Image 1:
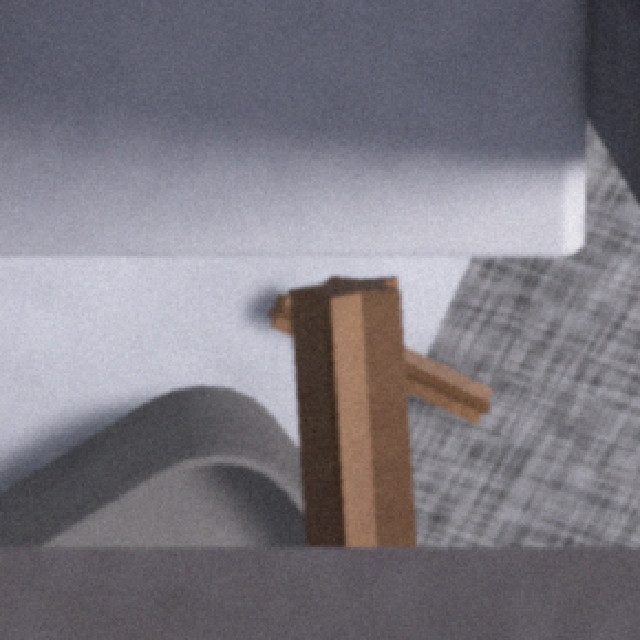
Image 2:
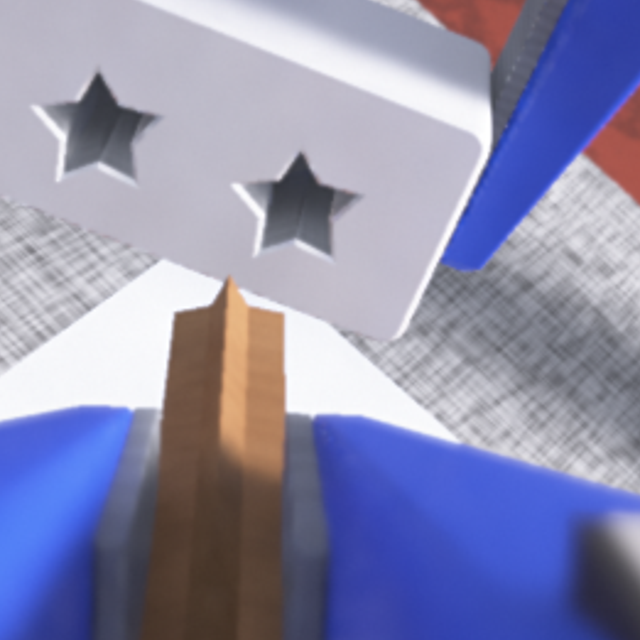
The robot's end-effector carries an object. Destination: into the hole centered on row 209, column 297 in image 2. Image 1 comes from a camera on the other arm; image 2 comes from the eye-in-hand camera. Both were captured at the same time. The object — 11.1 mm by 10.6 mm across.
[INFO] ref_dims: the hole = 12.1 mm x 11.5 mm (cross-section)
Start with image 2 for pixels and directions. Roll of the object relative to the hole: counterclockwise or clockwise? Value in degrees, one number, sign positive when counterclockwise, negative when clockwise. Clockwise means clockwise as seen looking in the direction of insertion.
2
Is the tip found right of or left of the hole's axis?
Left
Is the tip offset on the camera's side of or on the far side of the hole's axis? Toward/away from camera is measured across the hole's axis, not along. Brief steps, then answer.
Image 2: tip at x=229, y=328, hole at x=297, y=209
Image 1: tip at x=350, y=285, hole at x=383, y=207
Let g be the gap along the axis, d the offset away from image 2's camera, and s the offset to the right in image 2
s ≈ -3.8 mm
In image 2 it looks 13.0 mm out along the axis: 0.42 g + 0.91 d + 0.02 s = 13.0
In image 1 it looks 7.4 mm out along the axis: 0.96 g - 0.27 d + 0.02 s = 7.4
Solving: g = 10.5 mm, d = 9.5 mm
=> Far side
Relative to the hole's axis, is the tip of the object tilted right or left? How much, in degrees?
5 degrees left
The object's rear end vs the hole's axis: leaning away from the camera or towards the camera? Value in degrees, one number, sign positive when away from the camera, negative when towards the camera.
-6
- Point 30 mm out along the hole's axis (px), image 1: x=380, y=526
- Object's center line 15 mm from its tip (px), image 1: x=360, y=441
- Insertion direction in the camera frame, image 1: [0.00, -0.99, -0.14]
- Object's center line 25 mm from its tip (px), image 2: x=223, y=438
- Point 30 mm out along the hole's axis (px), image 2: x=265, y=349
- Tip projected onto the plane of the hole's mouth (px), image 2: x=241, y=282
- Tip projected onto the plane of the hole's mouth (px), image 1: x=350, y=178
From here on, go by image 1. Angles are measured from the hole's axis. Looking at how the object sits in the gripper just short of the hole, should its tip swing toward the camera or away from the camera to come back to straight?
Its tip should swing 7° toward the camera.
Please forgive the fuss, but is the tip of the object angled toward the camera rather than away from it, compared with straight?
No
